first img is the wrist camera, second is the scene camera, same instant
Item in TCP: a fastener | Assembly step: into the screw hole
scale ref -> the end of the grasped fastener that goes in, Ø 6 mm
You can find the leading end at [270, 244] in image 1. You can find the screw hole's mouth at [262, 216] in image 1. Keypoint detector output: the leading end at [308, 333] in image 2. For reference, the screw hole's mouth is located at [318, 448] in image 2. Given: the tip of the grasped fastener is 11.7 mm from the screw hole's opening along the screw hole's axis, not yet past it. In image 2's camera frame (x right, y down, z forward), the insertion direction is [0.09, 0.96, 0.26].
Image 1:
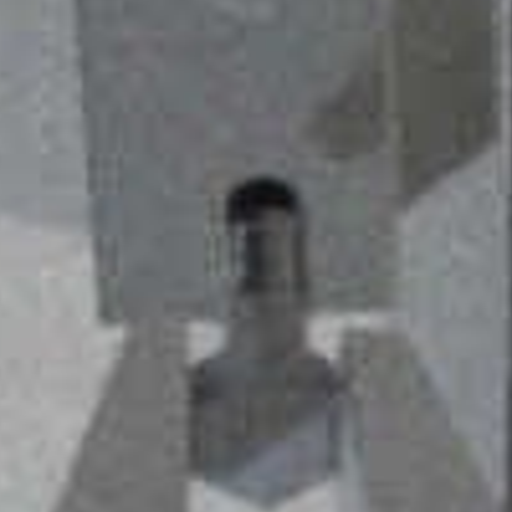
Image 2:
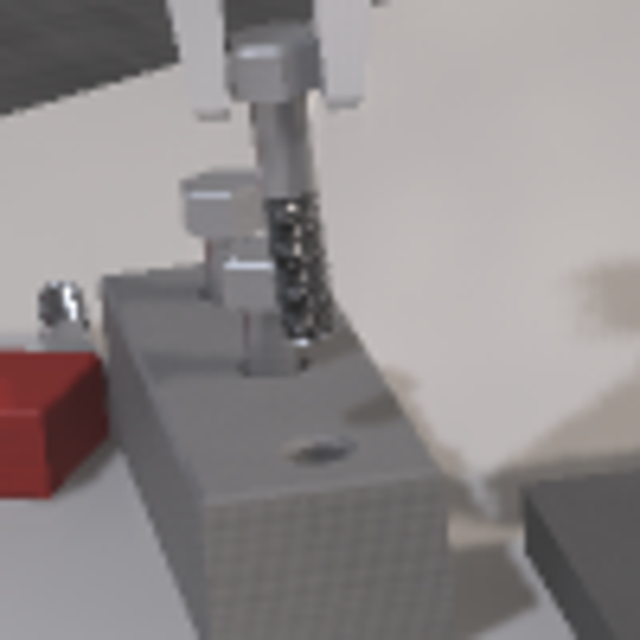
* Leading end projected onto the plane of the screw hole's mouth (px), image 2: [316, 440]
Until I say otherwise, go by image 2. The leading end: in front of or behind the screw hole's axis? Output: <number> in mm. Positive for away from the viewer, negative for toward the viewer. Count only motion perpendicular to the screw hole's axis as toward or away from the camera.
2.3
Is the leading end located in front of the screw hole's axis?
No
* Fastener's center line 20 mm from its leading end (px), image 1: [265, 358]
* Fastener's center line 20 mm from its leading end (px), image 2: [283, 149]
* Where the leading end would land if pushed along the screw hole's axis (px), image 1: [264, 190]
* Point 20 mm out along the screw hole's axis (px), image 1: [271, 316]
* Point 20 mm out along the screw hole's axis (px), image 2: [303, 264]
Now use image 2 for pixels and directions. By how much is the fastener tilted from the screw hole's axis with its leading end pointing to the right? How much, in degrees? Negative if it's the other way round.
3
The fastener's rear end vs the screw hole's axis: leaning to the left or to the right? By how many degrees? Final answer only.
3 deg left
